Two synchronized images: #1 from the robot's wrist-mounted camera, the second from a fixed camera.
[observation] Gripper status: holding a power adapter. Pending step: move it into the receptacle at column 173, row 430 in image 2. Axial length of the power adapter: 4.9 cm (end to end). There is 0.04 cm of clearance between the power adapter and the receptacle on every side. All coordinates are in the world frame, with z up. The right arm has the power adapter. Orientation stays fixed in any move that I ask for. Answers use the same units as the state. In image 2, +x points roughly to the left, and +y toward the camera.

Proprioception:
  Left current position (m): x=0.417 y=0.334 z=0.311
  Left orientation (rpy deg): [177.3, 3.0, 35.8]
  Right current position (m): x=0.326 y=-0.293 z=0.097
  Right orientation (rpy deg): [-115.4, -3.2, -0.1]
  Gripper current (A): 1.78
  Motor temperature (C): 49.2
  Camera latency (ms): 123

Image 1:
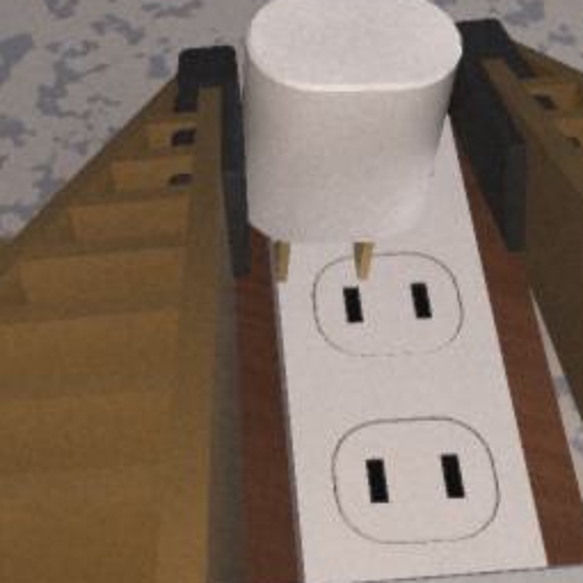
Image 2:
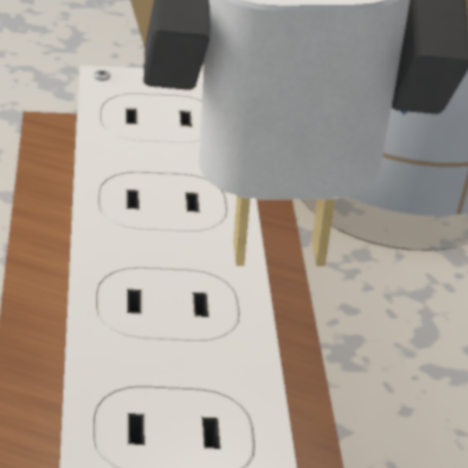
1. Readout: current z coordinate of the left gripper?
0.311 m

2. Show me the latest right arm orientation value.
[-115.4, -3.2, -0.1]

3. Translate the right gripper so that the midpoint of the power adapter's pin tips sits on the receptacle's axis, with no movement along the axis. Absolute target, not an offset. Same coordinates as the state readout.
x=0.341 y=-0.282 z=0.097
